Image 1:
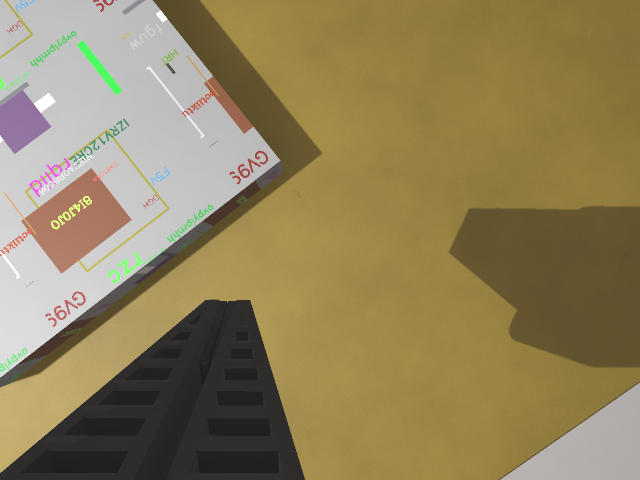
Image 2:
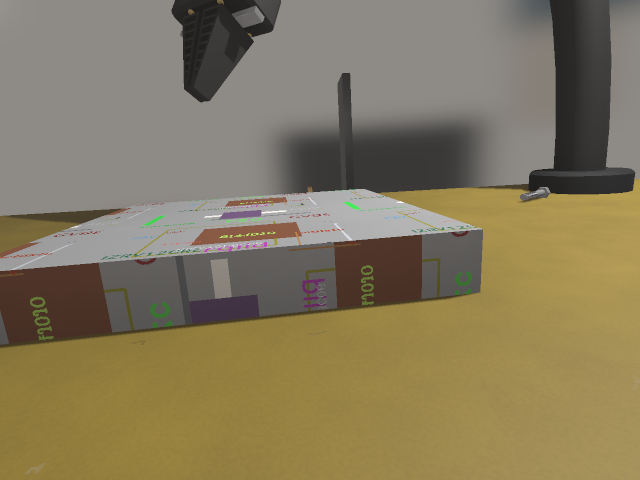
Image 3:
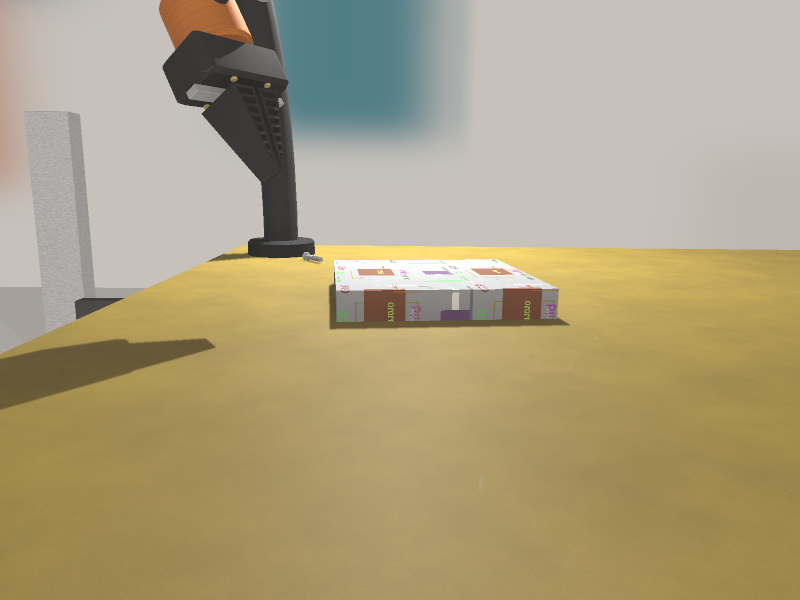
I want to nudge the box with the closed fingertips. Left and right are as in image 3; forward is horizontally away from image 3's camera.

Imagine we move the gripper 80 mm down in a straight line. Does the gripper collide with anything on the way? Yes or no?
No
